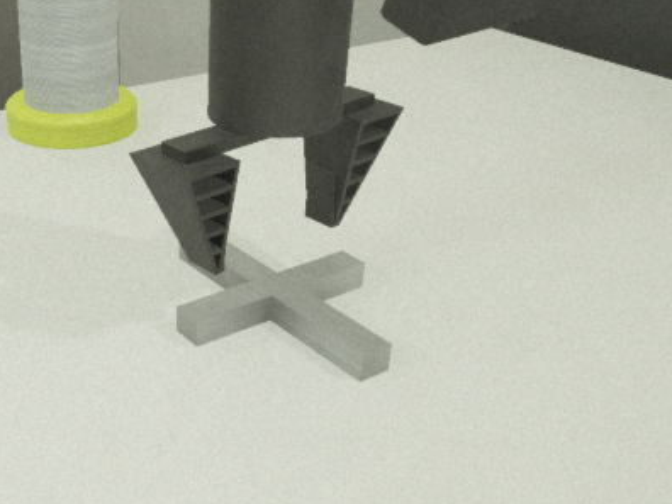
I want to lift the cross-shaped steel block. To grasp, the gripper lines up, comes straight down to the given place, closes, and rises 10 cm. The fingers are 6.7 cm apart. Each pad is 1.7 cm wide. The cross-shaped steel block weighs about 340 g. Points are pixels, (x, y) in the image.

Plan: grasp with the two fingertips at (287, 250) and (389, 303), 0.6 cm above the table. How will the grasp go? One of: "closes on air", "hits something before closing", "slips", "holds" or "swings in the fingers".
holds
